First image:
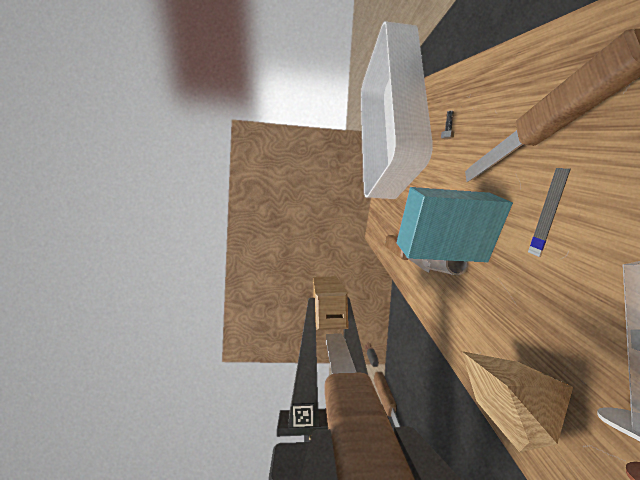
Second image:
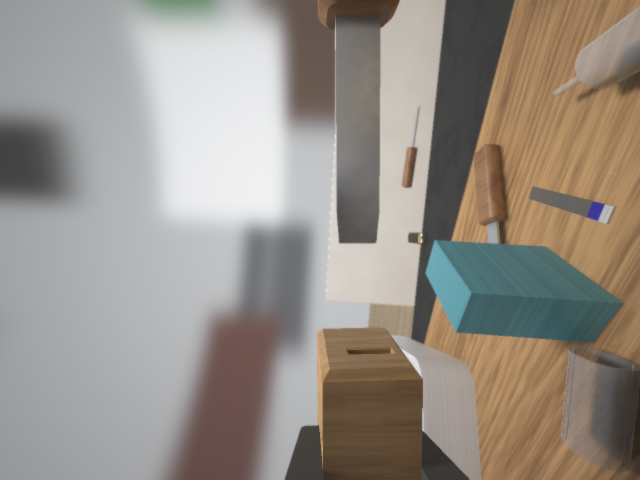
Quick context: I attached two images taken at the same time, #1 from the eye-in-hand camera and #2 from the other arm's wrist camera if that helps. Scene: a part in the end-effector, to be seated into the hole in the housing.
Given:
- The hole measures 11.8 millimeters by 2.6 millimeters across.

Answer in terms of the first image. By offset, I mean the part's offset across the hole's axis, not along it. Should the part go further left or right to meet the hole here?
right
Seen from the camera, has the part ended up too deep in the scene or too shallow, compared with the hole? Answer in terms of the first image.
Too deep
